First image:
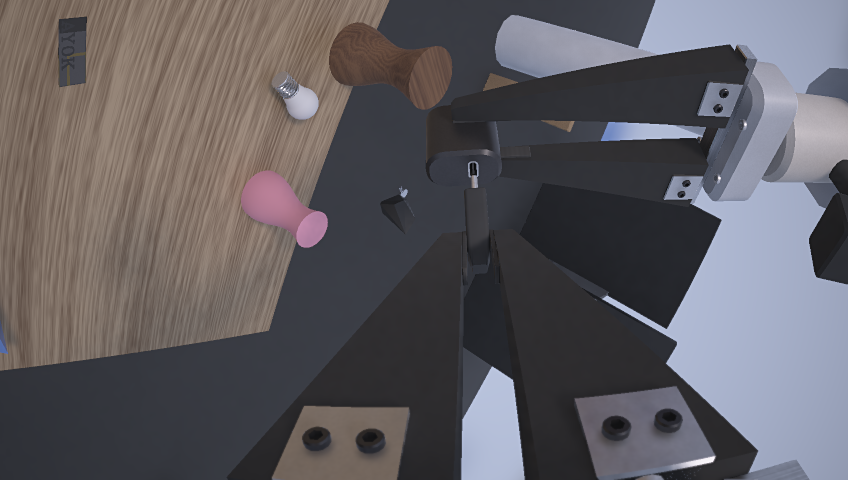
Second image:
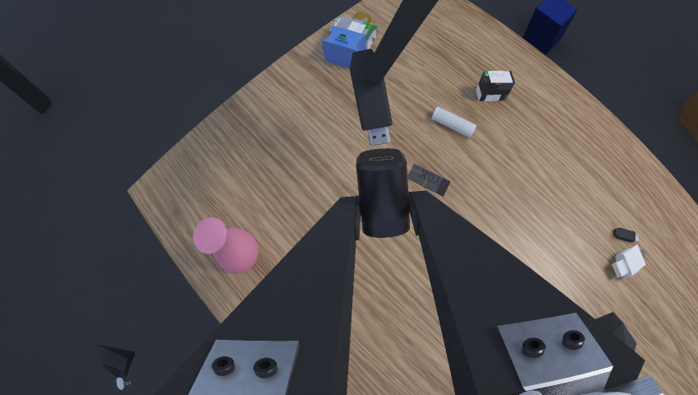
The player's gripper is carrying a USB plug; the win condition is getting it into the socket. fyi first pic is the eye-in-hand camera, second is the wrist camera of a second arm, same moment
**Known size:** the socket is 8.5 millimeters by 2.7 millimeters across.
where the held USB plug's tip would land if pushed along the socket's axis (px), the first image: [473, 169]
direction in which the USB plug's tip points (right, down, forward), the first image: [0.00, -0.88, 0.48]
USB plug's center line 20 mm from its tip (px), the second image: [370, 94]
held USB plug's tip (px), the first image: [474, 181]
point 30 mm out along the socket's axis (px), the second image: [374, 83]
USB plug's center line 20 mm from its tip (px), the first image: [477, 226]
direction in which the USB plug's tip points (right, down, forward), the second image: [0.20, 0.92, 0.34]
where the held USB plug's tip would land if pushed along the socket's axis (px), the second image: [381, 158]
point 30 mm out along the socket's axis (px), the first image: [478, 232]

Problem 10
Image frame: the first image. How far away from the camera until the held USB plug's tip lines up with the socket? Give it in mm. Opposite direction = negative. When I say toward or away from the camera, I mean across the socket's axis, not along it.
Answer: +0.1
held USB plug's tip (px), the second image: [380, 143]
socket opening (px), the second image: [381, 158]
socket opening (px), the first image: [473, 169]

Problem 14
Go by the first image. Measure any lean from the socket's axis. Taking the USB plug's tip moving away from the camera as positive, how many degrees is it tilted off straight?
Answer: -6°

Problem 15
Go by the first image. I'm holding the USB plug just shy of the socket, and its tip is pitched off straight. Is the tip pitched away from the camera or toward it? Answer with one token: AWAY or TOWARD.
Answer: TOWARD

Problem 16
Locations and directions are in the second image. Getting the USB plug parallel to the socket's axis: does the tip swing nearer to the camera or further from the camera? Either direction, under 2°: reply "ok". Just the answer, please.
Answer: ok
